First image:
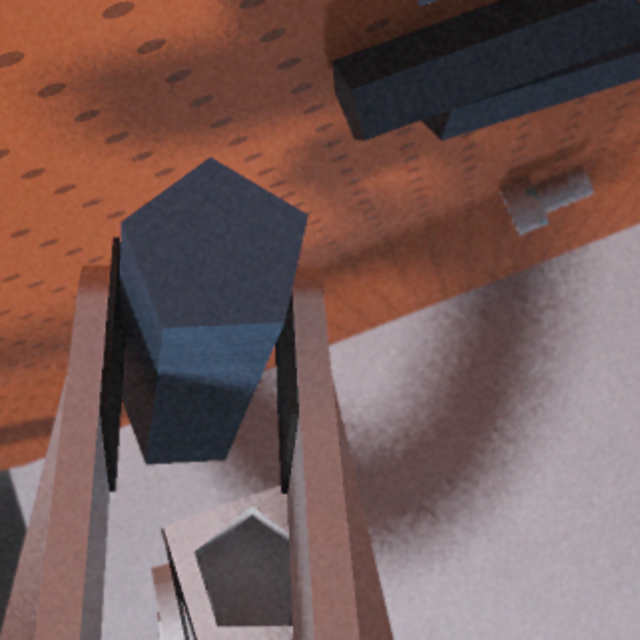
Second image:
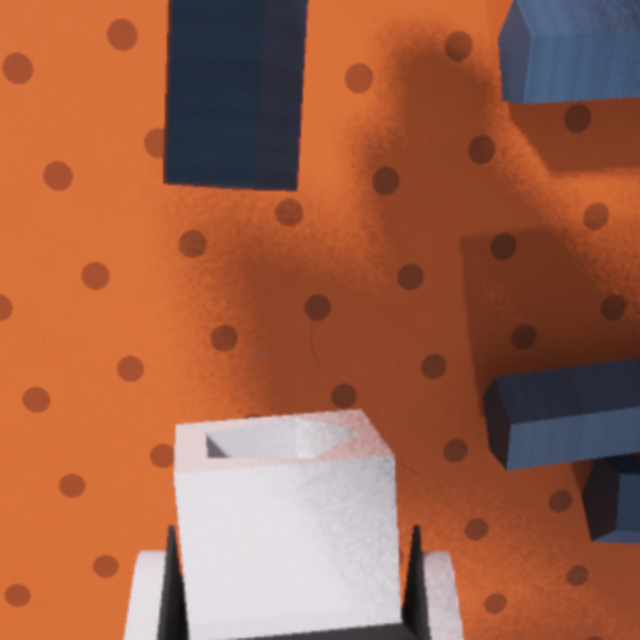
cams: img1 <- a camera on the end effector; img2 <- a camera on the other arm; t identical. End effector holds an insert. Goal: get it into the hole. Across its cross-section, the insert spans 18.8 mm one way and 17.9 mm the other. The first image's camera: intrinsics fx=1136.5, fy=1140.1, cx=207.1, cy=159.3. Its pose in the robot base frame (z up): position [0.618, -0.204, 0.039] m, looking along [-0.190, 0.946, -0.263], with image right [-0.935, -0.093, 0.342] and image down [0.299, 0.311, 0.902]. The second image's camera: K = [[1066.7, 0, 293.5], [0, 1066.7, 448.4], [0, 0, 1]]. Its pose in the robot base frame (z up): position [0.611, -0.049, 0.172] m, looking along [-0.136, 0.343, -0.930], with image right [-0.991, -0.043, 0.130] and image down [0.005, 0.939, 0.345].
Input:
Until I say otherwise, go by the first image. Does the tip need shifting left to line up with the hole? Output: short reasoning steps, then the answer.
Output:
Tip at [182, 407], hole at [253, 571]
Gap along the axis ≈ 28.9 mm
Pushed straight in, it lands at [191, 435]
Its miss has a component of 62.0 px left
Scale that way ≈ 5.94 px/mm
Offset = 62.0 / 5.94 = 10.4 mm
Answer: no
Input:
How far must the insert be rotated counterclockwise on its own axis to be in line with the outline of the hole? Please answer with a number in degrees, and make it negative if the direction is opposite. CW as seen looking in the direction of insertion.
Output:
-4
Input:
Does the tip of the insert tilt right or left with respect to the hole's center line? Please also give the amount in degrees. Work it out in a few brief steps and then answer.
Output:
Tip at [182, 407]
50 mm back along its center line: [207, 293]
If it were straight, that would be at [158, 329]
The difference has a component of 48.4 px right
At about 9.23 px/mm, that's 48.4 / 9.23 = 5.2 mm
Its tail end leans asin(5.2 / 50) = 6° that way, so its tip points left
Answer: left, 6°
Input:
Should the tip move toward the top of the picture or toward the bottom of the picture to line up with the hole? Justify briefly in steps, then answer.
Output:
Tip at [182, 407], hole at [253, 571]
Gap along the axis ≈ 28.9 mm
Pushed straight in, it lands at [191, 435]
Its miss has a component of 135.9 px toward the top of the picture
Scale that way ≈ 6.2 px/mm
Offset = 135.9 / 6.2 = 21.9 mm
Answer: down
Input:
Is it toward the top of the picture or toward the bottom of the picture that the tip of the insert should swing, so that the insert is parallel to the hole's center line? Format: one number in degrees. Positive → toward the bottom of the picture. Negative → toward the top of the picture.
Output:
-5
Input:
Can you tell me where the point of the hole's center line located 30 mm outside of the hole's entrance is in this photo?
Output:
[255, 564]
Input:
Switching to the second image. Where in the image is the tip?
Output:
[224, 187]
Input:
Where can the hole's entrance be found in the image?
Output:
[276, 438]
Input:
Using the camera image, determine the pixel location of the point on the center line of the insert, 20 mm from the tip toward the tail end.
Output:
[231, 28]
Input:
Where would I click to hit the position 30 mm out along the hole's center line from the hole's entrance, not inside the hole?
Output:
[258, 179]
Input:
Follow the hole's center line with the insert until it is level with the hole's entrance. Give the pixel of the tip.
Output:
[241, 398]
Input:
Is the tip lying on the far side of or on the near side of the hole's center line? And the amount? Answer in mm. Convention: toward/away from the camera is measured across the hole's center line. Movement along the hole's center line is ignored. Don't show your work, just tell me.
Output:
far side, 23.9 mm
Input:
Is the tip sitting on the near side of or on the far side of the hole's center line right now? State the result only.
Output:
far side
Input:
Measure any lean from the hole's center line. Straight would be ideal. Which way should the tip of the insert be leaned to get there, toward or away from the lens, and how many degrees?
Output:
Away from the lens, 3°
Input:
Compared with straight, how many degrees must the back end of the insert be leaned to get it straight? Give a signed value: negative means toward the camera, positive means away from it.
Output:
-3°
